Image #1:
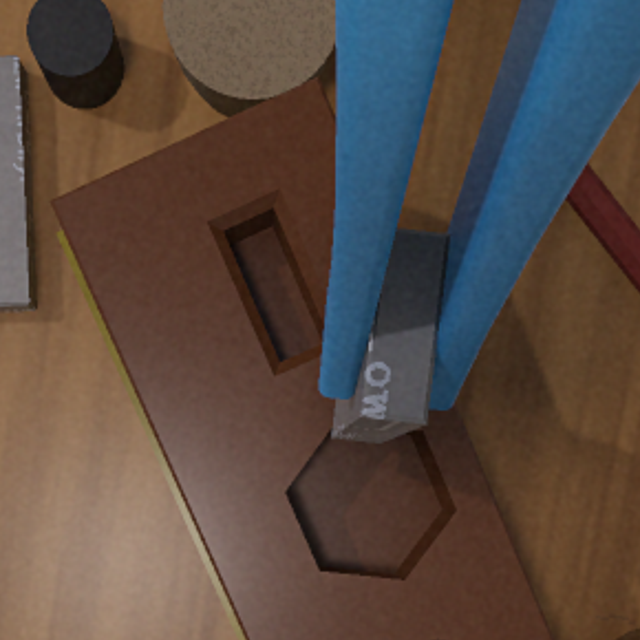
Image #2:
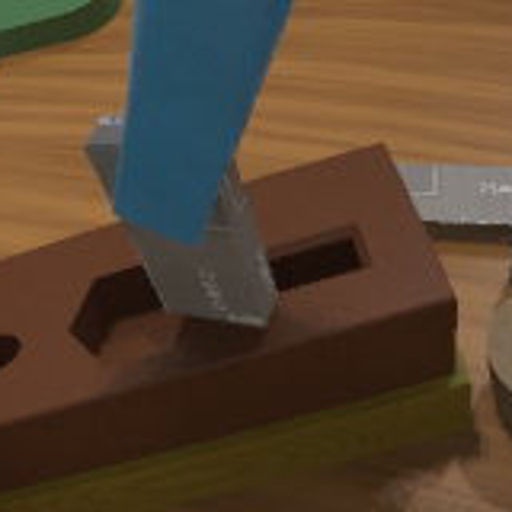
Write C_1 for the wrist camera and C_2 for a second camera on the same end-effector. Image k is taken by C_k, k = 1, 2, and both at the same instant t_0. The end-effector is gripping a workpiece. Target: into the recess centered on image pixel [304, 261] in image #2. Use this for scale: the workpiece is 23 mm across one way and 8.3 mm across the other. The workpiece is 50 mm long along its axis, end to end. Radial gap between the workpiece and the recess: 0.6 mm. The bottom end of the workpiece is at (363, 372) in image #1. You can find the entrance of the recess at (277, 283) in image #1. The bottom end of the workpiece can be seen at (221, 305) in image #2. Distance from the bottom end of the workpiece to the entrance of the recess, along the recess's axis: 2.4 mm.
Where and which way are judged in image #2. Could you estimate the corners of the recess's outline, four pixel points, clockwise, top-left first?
(247, 260), (350, 230), (362, 262), (255, 292)

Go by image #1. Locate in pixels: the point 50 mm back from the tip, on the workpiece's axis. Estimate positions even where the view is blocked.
(405, 325)

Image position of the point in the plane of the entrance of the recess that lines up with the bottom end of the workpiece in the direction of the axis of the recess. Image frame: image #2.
(224, 311)

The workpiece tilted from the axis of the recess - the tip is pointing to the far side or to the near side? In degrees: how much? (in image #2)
0°

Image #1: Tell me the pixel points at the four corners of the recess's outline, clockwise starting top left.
(222, 227), (273, 204), (331, 338), (280, 361)

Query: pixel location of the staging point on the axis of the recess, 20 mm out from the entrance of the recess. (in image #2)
(288, 198)

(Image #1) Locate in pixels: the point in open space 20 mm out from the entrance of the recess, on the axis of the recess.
(280, 257)

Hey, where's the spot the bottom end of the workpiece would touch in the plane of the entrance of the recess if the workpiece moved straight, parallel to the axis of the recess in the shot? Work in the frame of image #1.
(362, 374)

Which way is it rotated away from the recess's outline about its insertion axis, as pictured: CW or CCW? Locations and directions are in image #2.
CW

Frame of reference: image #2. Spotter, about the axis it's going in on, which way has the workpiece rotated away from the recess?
Clockwise

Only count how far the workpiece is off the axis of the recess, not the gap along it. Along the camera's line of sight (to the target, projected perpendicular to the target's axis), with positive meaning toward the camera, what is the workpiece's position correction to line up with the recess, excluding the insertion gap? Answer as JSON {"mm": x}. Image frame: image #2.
{"mm": -6.6}

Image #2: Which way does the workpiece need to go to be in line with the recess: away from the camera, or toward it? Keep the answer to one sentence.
It needs to go away from the camera.

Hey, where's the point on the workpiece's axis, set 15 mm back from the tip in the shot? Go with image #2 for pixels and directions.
(204, 261)
